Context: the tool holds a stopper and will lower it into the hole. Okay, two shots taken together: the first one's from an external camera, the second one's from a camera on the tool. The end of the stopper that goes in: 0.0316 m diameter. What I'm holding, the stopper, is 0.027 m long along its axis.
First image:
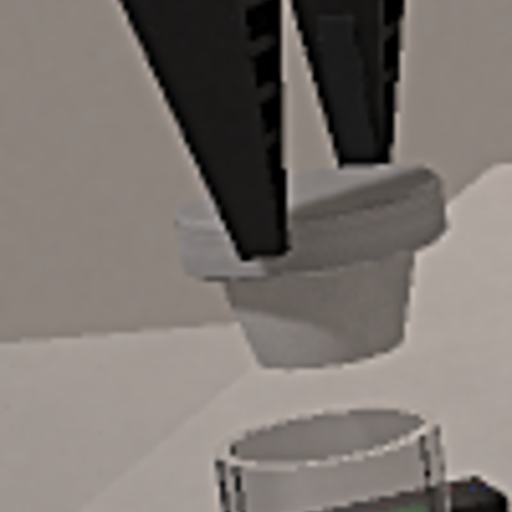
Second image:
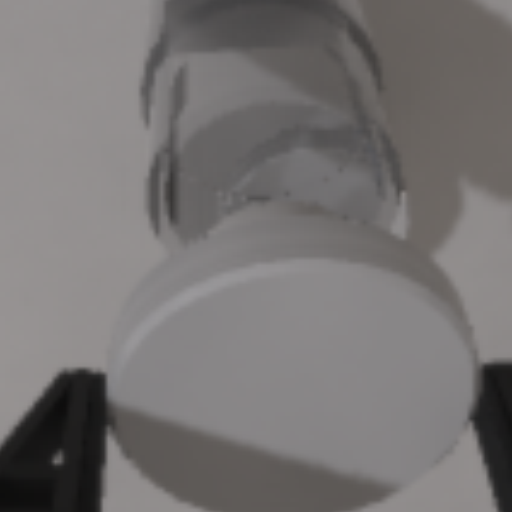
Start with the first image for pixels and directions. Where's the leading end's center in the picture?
(330, 350)
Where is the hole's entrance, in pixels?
(326, 435)
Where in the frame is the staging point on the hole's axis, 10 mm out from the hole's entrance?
(317, 376)
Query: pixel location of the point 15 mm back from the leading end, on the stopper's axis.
(317, 261)
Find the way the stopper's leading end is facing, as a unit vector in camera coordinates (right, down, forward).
[0.14, 0.99, 0.09]
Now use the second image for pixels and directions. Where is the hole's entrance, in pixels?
(275, 196)
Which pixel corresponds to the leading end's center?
(280, 272)
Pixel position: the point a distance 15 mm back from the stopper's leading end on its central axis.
(288, 346)
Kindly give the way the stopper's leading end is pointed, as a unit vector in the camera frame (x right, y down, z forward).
[0.00, -0.46, 0.89]
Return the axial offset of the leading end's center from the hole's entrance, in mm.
14.3 mm
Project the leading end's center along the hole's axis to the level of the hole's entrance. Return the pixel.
(273, 212)
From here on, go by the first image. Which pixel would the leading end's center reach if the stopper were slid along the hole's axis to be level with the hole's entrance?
(342, 435)
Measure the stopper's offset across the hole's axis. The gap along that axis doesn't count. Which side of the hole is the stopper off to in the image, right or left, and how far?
Right, 2.6 mm
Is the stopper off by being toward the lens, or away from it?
Toward the lens, 1.2 mm.
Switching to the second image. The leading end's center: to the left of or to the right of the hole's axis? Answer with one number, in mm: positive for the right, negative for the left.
-0.6
